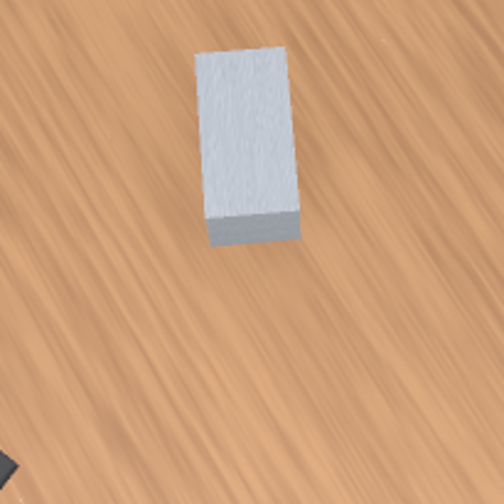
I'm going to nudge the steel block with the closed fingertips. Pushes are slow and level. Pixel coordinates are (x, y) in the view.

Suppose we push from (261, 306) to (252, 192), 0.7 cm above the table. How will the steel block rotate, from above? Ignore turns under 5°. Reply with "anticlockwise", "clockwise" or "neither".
neither
